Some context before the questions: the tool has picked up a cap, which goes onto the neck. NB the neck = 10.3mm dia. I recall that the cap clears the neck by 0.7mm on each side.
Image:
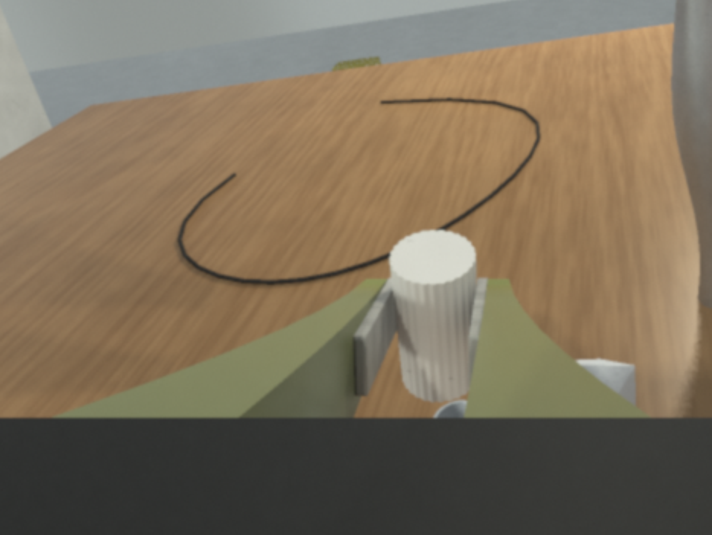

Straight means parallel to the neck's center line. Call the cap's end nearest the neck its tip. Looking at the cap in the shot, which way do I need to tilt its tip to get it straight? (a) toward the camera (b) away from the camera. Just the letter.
a

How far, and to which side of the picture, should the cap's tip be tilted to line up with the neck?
11° to the right

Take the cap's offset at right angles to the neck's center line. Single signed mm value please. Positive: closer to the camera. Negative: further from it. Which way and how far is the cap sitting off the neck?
-2.4
